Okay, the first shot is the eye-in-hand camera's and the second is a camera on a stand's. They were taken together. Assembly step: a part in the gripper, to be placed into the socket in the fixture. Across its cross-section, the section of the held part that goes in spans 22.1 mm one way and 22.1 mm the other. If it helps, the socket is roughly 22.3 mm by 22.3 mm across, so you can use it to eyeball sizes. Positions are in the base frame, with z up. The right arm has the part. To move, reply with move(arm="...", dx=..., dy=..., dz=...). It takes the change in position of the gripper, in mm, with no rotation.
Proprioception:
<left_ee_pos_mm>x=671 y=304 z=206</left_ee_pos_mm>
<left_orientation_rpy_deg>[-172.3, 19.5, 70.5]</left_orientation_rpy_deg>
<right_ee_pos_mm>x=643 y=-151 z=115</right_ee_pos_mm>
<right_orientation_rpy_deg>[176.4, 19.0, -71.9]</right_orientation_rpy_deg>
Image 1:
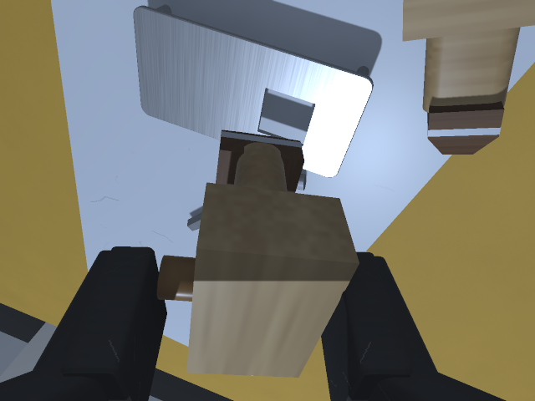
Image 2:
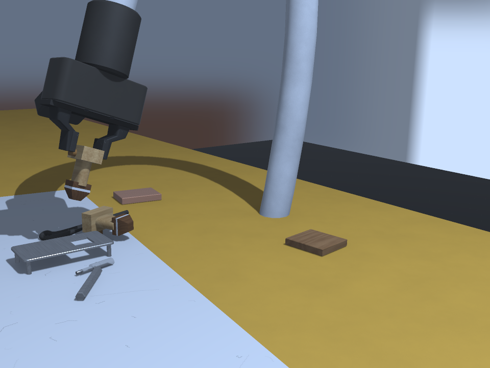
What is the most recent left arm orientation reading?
[-172.3, 19.5, 70.5]
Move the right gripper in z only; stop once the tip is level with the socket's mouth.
move(arm="right", dx=0, dy=0, dz=-46)
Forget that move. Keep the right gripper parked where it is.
move(arm="right", dx=0, dy=0, dz=0)
